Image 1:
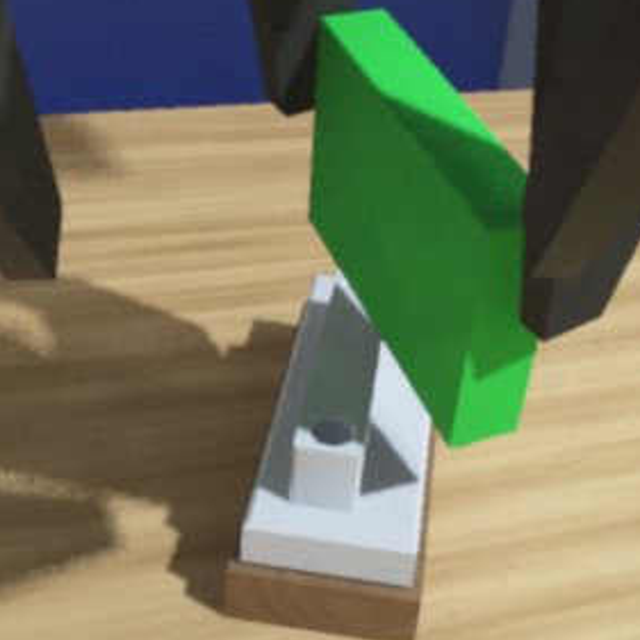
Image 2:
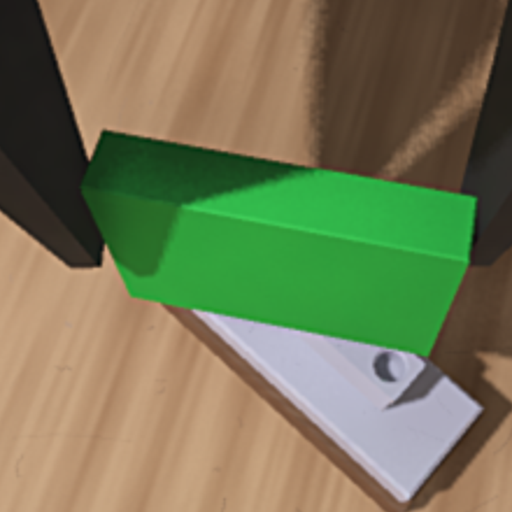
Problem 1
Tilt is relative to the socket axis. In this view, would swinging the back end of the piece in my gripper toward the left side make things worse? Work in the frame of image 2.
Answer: Yes

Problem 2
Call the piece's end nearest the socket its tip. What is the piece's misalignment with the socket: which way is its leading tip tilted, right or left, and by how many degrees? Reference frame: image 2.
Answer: Right, 8 degrees

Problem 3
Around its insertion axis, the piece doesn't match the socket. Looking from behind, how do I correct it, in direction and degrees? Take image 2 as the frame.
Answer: Clockwise by 29°

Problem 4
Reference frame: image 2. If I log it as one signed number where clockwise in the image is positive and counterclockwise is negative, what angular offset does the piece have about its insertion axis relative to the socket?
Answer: -29°

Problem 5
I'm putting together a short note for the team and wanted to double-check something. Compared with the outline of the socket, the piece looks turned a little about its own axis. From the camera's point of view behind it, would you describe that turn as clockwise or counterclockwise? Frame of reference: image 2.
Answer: Counterclockwise

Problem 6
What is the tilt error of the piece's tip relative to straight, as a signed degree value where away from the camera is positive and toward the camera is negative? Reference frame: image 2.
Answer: -4°

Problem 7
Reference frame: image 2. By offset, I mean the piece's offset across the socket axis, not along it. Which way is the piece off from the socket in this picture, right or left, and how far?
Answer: Left, 4.1 mm

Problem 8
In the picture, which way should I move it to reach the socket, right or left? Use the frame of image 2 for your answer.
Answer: right

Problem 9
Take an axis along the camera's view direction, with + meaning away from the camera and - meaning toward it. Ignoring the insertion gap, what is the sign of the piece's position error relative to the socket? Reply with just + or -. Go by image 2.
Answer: -

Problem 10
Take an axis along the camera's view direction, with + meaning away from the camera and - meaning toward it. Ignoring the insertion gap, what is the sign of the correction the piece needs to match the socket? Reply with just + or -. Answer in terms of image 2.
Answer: +

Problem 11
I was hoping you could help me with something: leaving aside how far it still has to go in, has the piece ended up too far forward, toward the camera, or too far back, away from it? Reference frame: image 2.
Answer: forward

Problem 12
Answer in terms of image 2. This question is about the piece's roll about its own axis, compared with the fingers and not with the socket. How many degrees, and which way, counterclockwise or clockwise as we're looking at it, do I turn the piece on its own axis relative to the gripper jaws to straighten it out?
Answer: 13 degrees counterclockwise

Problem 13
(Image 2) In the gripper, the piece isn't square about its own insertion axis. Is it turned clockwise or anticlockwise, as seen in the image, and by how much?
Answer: clockwise, 13°

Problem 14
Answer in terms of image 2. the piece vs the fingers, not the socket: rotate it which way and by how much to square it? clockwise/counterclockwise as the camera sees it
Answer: counterclockwise, 13°
